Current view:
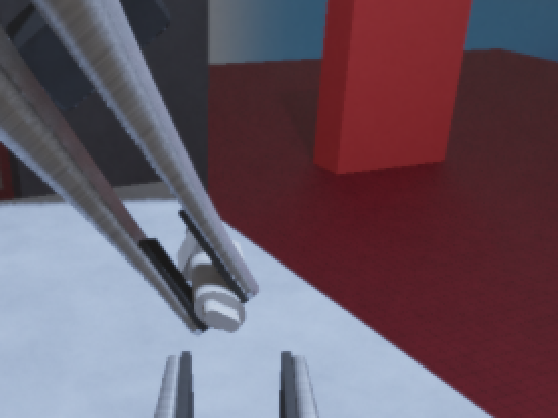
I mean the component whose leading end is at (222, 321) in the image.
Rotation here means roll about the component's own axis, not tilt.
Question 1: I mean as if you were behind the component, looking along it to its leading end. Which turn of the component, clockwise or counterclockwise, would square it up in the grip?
counterclockwise
